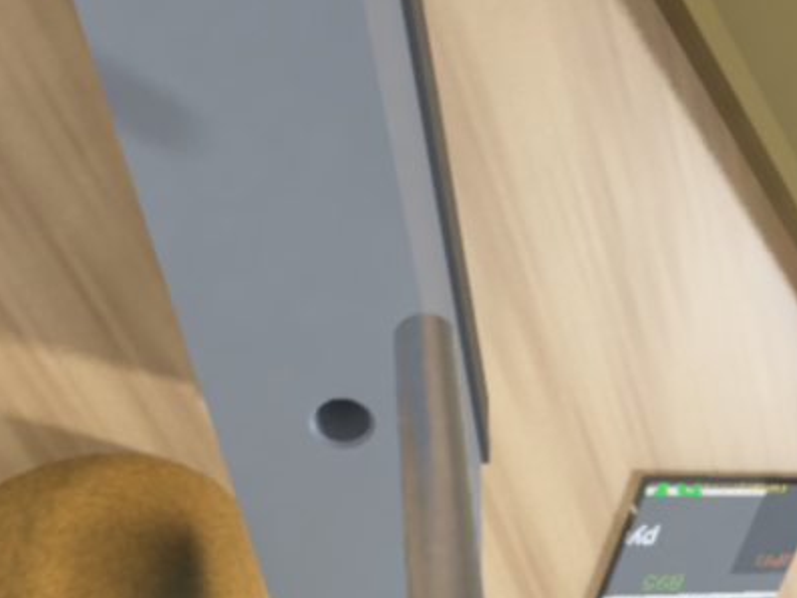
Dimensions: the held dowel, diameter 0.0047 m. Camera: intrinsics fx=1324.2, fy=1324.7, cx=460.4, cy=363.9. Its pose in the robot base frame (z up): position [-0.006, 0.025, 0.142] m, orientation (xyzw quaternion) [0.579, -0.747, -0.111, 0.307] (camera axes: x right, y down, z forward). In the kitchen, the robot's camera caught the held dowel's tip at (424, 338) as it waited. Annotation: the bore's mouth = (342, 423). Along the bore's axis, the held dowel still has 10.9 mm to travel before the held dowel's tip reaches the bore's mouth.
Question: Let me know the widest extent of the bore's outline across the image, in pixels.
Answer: 57
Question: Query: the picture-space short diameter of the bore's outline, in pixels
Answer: 44
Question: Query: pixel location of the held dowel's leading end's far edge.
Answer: (421, 362)
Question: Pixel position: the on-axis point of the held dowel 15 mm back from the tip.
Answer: (435, 477)
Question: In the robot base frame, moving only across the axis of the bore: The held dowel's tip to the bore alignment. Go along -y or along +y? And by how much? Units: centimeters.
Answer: 0.96 cm +y
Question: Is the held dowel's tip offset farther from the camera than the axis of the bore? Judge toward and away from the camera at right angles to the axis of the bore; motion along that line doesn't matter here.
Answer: No
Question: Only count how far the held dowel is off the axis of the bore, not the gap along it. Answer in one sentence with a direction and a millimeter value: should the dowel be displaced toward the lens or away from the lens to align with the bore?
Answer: It should be displaced 17.7 mm away from the lens.
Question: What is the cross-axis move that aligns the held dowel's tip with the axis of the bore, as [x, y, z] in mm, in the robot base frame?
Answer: [-15.7, 9.6, -3.4]
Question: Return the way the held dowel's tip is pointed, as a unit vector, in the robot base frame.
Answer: [0.05, -0.27, -0.96]
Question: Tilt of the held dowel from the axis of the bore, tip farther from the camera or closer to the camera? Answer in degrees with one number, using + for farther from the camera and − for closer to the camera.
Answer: -2
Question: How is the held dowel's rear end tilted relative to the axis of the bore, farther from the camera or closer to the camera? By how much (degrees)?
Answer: 2° farther
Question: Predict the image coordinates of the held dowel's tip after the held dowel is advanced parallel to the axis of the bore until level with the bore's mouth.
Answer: (427, 260)
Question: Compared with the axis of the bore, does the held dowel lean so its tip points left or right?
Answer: Left
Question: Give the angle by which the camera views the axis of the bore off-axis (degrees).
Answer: 39
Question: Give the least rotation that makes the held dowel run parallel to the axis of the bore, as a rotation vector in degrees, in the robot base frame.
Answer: [-4, 3, -1]
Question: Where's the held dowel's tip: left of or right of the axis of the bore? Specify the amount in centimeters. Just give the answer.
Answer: 0.60 cm right
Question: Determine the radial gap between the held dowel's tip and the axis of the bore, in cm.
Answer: 1.87
